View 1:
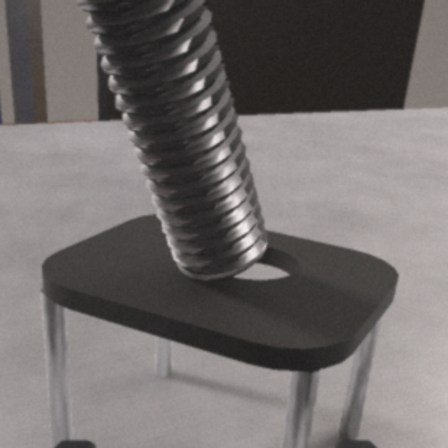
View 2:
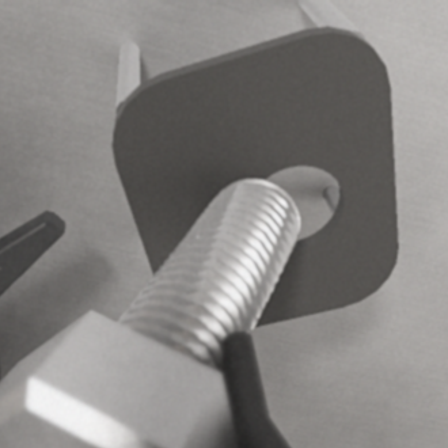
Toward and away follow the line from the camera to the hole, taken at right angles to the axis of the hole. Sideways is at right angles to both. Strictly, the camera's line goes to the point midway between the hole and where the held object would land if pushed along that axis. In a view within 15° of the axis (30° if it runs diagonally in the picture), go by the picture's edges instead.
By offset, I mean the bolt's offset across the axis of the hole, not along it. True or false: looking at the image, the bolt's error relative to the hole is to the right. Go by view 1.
False

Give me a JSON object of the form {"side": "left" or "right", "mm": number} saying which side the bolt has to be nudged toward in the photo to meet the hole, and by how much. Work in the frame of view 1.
{"side": "right", "mm": 6}

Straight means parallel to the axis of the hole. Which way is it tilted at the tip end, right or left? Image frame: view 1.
right

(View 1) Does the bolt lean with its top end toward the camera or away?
toward

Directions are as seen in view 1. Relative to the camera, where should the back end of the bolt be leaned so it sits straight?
Away from the camera

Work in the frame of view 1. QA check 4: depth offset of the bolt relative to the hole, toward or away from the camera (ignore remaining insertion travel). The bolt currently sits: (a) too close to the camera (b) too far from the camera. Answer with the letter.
a

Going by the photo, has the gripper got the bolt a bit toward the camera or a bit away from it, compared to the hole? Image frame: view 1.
A bit toward the camera, 7 mm.
